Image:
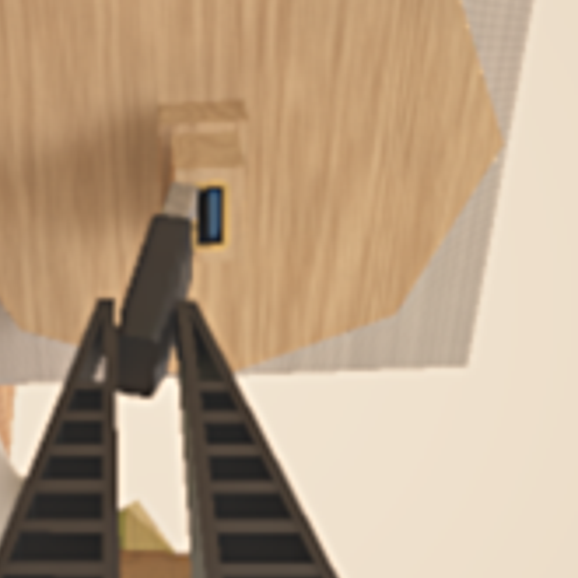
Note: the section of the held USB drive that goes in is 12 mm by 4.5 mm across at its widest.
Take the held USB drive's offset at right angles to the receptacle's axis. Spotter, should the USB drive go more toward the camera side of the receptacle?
No

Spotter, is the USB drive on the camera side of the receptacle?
Yes

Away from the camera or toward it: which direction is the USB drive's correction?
Away from the camera.

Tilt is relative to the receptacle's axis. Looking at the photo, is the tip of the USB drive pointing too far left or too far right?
It's pointing too far right.

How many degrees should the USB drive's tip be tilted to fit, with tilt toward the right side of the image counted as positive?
-12.3°

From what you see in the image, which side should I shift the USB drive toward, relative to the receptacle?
The right

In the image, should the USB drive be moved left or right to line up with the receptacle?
Right
